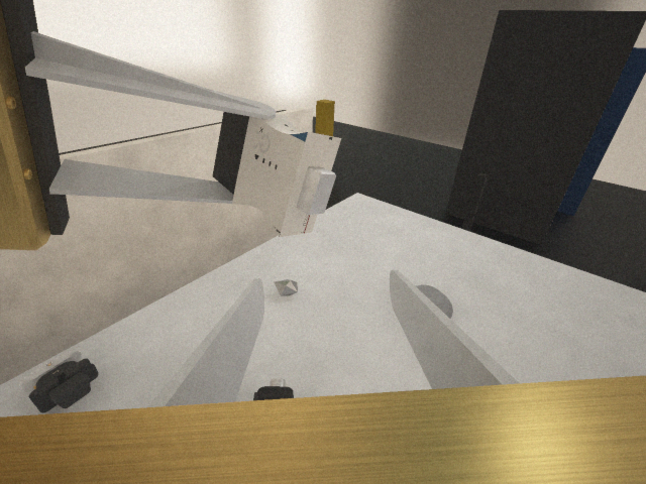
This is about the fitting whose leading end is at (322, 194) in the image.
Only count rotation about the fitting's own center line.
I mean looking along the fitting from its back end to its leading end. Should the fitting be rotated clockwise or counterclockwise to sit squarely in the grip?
clockwise
